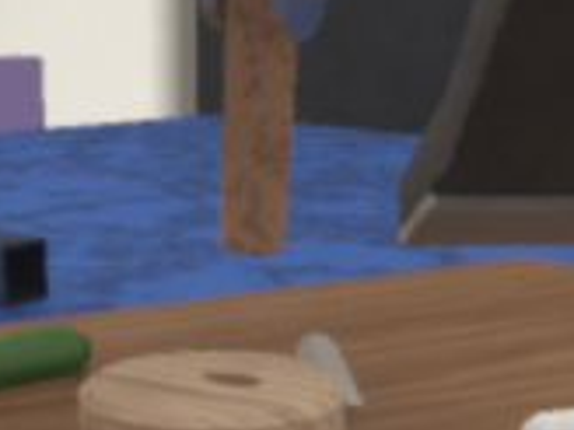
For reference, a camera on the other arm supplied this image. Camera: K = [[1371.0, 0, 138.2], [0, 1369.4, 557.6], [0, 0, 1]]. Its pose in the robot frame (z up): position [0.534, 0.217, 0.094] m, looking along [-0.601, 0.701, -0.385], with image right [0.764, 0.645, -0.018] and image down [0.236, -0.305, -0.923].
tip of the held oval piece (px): [252, 248]
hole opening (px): [230, 378]
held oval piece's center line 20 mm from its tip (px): [256, 141]
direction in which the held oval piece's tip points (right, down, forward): [0.00, 0.83, 0.55]
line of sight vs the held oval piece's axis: 69°
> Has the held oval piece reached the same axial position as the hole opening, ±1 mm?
no
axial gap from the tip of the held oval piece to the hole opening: 23.6 mm
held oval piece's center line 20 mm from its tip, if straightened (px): [253, 137]
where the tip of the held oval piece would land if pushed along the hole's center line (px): [250, 370]
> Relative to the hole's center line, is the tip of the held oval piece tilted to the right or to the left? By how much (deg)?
2° left
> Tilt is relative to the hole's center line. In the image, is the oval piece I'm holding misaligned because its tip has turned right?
No
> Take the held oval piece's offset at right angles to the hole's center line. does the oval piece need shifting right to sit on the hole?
no
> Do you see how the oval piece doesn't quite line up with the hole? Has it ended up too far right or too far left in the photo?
It's ended up too far right.
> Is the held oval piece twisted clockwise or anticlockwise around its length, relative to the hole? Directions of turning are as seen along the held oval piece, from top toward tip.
anticlockwise
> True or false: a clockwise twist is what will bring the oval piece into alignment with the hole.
True
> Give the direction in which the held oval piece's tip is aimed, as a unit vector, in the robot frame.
[-0.13, 0.14, -0.98]
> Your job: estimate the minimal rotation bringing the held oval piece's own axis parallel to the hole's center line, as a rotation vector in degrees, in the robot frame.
[-8, -8, 0]
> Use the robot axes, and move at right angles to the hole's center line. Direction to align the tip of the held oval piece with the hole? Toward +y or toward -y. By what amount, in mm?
7.2 mm -y
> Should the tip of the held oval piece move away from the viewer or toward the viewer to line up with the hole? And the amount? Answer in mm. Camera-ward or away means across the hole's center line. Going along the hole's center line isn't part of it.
Can't tell exactly from this view: probably between 14.0 mm toward and 3.0 mm toward. A closer look or another angle would help.
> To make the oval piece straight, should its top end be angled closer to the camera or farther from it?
It should be angled farther from the camera.
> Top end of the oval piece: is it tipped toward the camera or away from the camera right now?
toward
